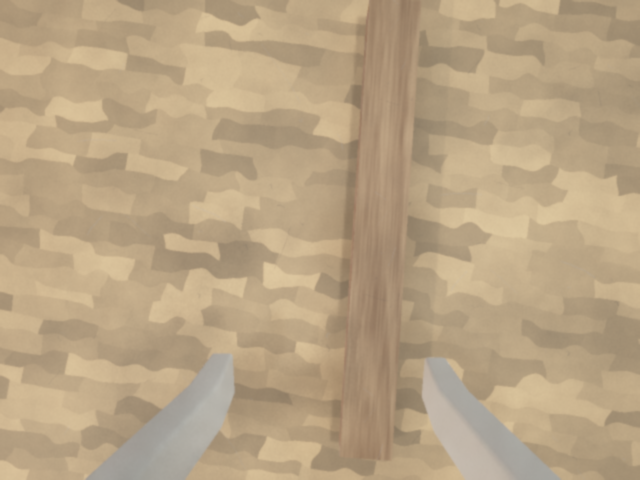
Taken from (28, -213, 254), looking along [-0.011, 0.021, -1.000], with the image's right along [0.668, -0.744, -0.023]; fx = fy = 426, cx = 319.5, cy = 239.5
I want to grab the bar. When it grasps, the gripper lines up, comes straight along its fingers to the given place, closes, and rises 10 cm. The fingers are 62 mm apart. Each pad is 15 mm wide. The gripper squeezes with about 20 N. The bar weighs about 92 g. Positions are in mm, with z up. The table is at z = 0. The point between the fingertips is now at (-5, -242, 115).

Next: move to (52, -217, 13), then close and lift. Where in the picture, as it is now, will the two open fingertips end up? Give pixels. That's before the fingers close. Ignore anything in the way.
(307, 214) and (417, 216)

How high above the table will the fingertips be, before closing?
13 mm

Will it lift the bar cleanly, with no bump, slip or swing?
Yes.

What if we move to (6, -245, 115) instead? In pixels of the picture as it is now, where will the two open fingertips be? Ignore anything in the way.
(260, 354) and (450, 358)

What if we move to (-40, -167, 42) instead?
(110, 280) and (232, 282)
